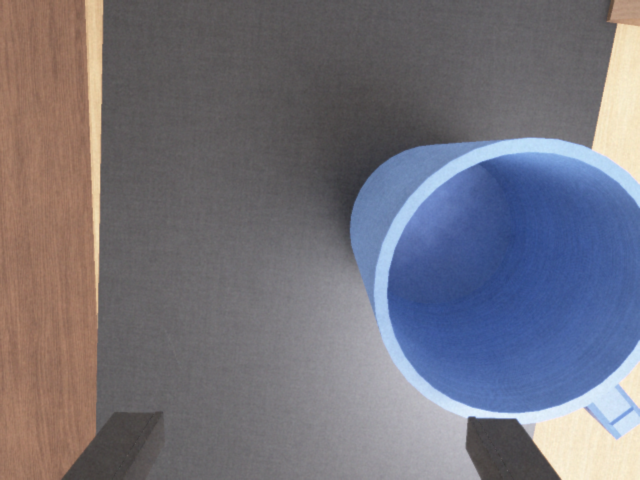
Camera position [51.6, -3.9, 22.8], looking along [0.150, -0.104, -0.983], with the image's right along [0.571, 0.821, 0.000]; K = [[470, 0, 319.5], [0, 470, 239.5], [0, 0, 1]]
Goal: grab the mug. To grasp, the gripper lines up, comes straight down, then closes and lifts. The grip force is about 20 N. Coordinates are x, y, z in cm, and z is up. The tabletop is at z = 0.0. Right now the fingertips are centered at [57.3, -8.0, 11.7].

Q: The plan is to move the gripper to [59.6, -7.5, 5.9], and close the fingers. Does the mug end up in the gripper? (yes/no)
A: no

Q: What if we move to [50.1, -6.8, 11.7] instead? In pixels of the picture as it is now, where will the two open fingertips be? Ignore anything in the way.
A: [16, 169] and [350, 175]

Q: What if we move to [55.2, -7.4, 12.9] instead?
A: [112, 374] and [456, 380]
